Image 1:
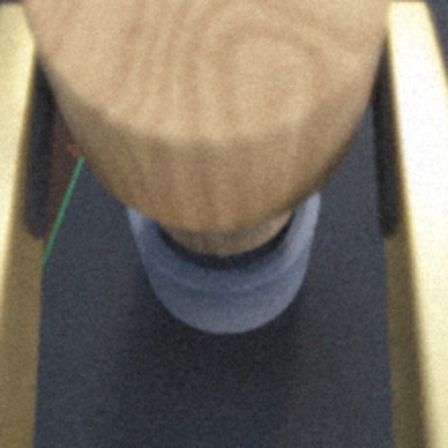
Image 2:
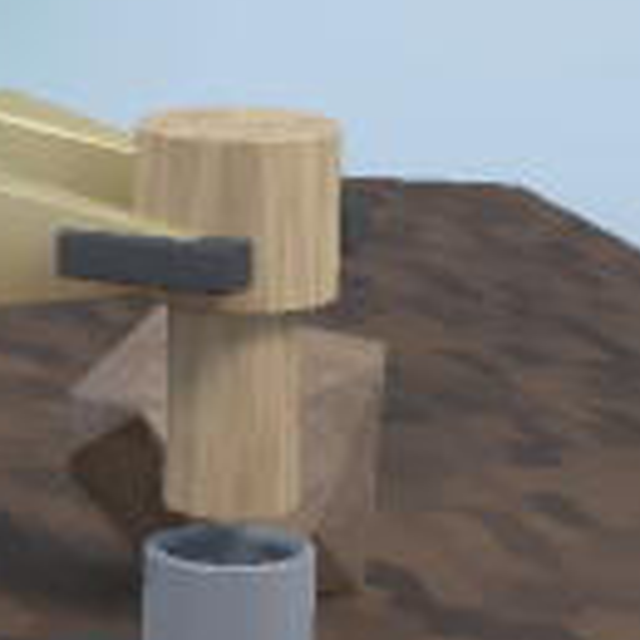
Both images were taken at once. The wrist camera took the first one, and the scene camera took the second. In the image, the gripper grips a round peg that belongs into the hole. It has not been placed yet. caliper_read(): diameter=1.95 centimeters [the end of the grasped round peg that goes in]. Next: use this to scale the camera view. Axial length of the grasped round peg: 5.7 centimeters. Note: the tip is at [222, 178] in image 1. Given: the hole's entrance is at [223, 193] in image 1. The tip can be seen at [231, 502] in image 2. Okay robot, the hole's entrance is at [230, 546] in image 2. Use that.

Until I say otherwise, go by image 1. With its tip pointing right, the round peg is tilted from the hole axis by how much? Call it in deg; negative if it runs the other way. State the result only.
0.2
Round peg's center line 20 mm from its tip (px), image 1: [218, 124]
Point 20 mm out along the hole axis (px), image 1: [220, 143]
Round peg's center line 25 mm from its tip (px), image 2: [234, 337]
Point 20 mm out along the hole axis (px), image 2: [233, 415]
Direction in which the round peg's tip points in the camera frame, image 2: [-0.02, 0.95, 0.31]
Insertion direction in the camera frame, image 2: [-0.03, 0.95, 0.31]
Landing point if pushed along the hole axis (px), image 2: [229, 546]
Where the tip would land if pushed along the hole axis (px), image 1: [223, 194]
